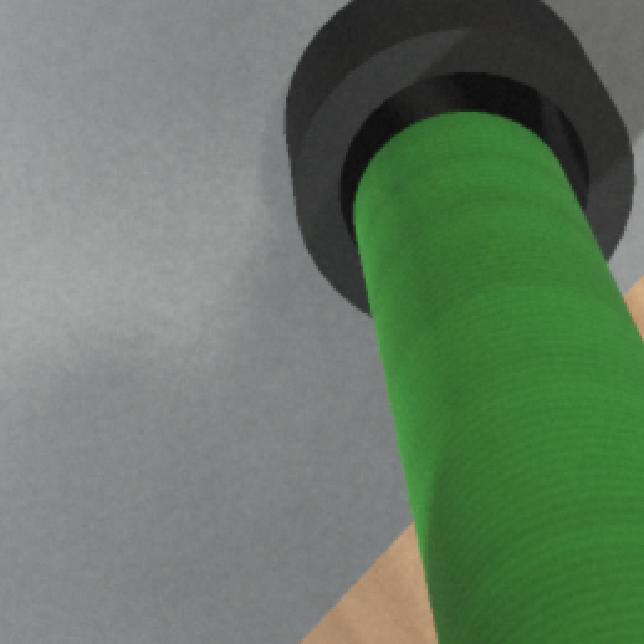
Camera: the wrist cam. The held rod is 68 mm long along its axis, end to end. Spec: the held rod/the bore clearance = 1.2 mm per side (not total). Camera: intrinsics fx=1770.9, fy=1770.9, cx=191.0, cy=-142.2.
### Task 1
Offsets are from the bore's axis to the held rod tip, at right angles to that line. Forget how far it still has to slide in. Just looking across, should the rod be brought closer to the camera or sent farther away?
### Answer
farther away
